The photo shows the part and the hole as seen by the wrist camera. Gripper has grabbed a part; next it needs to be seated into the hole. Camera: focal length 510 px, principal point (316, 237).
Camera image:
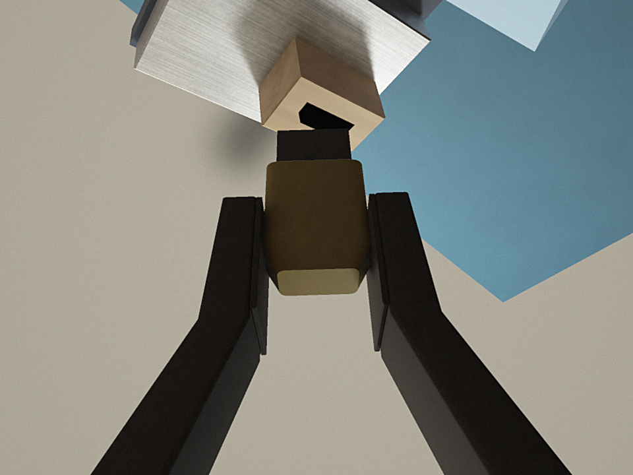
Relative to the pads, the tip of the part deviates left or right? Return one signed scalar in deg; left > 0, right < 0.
0
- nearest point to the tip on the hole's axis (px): (334, 177)
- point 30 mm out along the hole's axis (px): (338, 198)
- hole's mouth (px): (324, 122)
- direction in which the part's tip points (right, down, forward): [-0.03, -0.79, 0.62]
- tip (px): (313, 140)
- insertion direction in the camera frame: [-0.12, -0.82, 0.56]
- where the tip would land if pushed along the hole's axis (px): (304, 83)
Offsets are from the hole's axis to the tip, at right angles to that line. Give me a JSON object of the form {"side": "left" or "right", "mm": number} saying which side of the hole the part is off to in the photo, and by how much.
{"side": "left", "mm": 4}
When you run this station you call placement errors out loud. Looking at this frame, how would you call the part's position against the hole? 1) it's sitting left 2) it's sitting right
1
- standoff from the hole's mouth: 22 mm
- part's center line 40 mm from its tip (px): (317, 268)
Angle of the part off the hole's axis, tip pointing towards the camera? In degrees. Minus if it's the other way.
-4
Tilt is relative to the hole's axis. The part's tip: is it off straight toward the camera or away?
Away, by 4°.
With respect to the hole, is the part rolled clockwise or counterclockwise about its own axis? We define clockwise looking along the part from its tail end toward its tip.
counterclockwise
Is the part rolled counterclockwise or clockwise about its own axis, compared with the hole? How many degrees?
counterclockwise, 36 degrees
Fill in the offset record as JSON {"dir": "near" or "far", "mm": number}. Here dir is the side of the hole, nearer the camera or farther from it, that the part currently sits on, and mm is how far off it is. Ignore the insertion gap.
{"dir": "near", "mm": 16}
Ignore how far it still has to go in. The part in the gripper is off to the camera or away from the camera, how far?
To the camera, 16 mm.
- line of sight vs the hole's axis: 44 degrees
